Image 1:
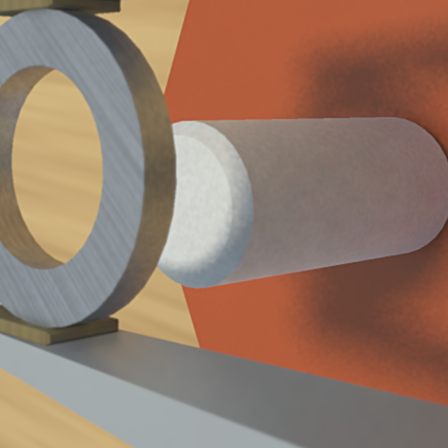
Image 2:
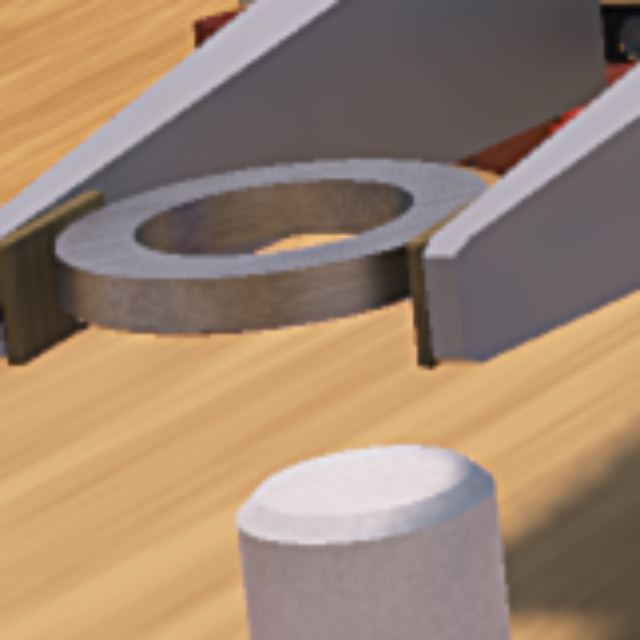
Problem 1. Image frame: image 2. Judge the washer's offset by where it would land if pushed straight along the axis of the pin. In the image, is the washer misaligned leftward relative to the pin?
Yes
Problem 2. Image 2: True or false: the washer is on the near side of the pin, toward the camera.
False
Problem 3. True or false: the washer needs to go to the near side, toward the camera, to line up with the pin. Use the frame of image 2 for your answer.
True
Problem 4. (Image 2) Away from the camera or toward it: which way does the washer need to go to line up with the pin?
toward
